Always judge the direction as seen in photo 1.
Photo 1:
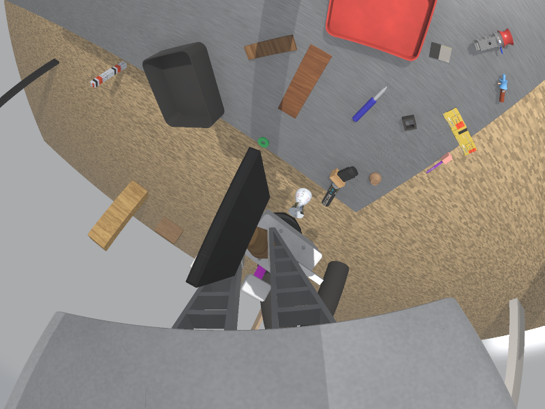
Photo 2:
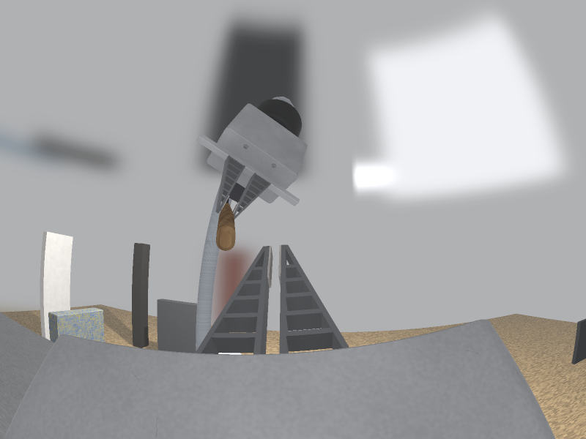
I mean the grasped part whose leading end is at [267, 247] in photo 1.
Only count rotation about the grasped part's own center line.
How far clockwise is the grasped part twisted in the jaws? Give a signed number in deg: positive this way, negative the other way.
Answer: 28
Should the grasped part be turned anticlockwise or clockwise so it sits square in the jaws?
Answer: anticlockwise
